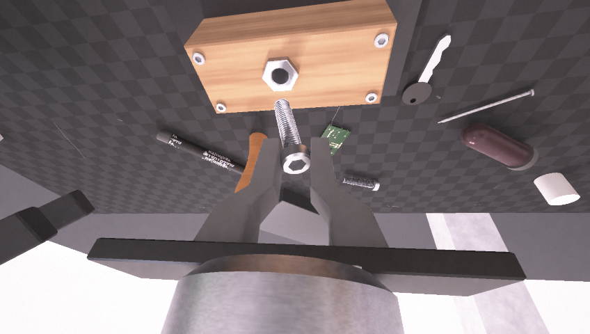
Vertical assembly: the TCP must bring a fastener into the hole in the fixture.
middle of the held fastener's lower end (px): [281, 105]
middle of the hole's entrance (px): [280, 77]
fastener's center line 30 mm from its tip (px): [292, 148]
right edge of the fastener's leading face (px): [289, 105]
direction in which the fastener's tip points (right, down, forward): [-0.18, -0.76, 0.63]
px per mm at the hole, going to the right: 2.1
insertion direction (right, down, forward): [0.06, -0.80, 0.60]
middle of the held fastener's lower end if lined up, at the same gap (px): [278, 87]
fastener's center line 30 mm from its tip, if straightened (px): [275, 150]
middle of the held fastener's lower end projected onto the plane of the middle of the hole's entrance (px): [283, 94]

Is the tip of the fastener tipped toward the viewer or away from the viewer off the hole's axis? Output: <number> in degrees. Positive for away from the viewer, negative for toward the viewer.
+5

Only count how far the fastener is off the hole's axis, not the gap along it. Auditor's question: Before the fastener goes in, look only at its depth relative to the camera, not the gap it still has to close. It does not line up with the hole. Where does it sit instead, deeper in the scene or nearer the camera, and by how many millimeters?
Deeper in the scene, 9.6 mm

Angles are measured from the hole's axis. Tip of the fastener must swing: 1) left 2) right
2
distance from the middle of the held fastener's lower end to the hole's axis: 10.0 mm
